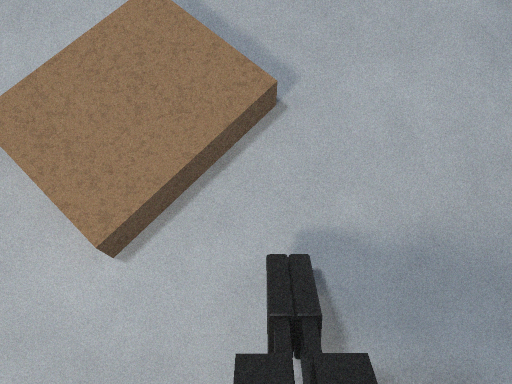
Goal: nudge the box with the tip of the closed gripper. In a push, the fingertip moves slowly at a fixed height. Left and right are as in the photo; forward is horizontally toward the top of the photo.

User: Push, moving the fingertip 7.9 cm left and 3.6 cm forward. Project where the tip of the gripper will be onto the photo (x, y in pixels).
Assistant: [109, 192]

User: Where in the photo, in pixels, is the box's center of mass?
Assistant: [133, 110]

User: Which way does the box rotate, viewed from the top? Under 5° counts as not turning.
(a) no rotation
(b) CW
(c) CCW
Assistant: b
